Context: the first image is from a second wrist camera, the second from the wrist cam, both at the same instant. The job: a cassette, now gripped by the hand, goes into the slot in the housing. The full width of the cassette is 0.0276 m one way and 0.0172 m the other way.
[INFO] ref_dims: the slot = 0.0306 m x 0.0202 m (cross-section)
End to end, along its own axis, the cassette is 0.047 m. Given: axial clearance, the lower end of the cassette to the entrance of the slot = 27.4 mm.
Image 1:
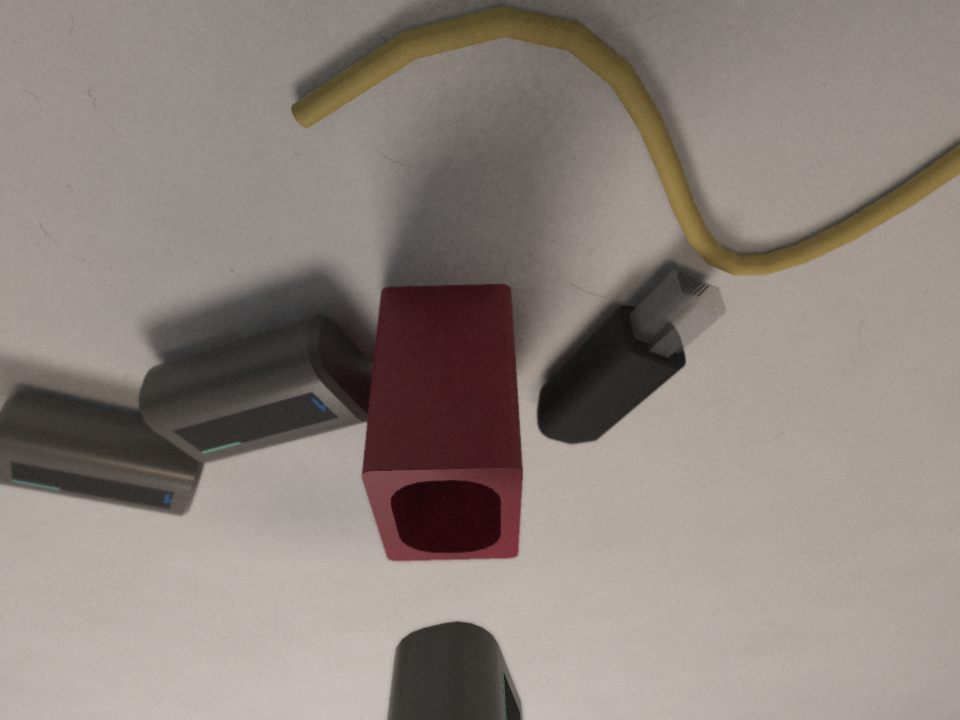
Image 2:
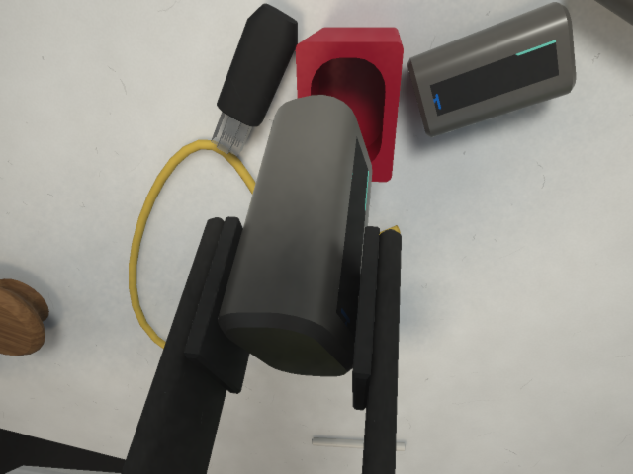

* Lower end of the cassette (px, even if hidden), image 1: (460, 676)
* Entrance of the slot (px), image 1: (448, 519)
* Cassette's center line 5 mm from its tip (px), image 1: (459, 702)
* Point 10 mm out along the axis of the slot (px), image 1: (447, 571)
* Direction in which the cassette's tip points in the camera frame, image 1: [-0.02, -0.43, 0.90]
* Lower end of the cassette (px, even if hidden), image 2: (326, 143)
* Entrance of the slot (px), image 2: (346, 117)
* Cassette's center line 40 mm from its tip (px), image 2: (297, 316)
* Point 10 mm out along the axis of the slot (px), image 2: (343, 128)
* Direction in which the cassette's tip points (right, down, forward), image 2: [0.14, -0.84, 0.53]
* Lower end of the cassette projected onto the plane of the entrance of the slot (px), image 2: (338, 111)
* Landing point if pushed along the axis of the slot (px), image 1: (460, 523)

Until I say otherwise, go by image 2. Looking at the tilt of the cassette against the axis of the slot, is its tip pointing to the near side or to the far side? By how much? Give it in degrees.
Near side, 25 degrees

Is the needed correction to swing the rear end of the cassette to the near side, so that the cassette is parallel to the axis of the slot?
Yes

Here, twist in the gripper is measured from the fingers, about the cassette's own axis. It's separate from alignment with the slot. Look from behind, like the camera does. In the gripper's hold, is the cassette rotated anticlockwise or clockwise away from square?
It's rotated anticlockwise by 15 degrees.

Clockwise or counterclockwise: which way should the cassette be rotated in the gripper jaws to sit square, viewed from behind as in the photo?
Clockwise

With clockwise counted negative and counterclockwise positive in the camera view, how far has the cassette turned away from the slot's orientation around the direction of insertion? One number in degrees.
+15°

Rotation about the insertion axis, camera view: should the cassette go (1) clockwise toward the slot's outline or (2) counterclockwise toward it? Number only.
1

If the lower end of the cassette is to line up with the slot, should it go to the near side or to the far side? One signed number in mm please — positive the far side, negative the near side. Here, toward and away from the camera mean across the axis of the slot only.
0.9

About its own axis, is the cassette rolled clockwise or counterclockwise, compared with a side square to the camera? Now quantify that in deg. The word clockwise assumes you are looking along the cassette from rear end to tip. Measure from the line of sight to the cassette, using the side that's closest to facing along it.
Counterclockwise, 25 degrees
